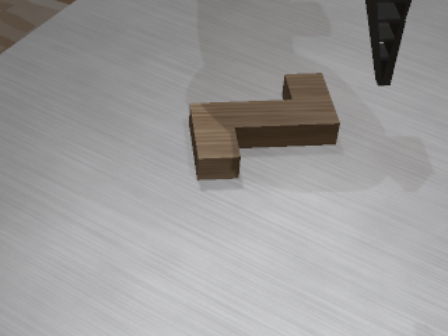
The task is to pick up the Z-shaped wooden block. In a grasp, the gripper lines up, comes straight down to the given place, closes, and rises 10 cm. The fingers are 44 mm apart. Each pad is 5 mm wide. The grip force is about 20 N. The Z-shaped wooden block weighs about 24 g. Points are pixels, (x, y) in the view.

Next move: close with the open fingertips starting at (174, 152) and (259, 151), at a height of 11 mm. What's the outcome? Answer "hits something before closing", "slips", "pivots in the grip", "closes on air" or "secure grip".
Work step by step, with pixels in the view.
Way in: clear.
The fingers overlap it by 4 mm from their tips.
Width at the pads: 21 mm
Once gripped, the pads press on it head-on.
Weight: about 24 g
Center of mass: (262, 123), 38 mm horizontally from the middle of where it's gripped
The pads can hold that.
Answer: secure grip
